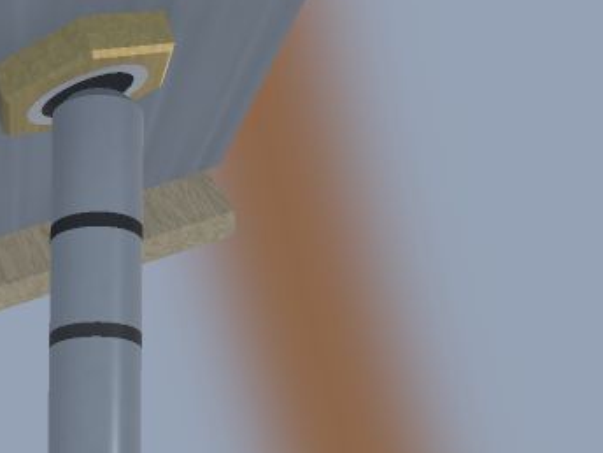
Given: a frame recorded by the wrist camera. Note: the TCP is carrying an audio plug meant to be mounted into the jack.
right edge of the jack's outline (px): (133, 77)
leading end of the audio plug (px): (97, 103)
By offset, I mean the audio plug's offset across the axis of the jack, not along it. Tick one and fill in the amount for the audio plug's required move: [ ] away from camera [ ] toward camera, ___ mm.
Away from camera, 3.7 mm
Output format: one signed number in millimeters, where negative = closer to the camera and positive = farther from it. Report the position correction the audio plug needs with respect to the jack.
3.7
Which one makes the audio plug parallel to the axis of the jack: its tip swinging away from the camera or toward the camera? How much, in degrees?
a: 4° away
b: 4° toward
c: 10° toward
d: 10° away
c
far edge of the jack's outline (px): (91, 109)
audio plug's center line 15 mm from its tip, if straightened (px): (161, 310)
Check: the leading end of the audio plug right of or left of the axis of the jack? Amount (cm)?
0.05 cm right
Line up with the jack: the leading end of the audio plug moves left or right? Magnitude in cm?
0.05 cm left
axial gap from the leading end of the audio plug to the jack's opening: 0.20 cm
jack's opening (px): (87, 95)
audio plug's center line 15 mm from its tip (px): (95, 314)
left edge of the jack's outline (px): (41, 112)
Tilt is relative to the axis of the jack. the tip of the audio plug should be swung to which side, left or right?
left
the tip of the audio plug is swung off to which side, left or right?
right
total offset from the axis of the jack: 0.38 cm
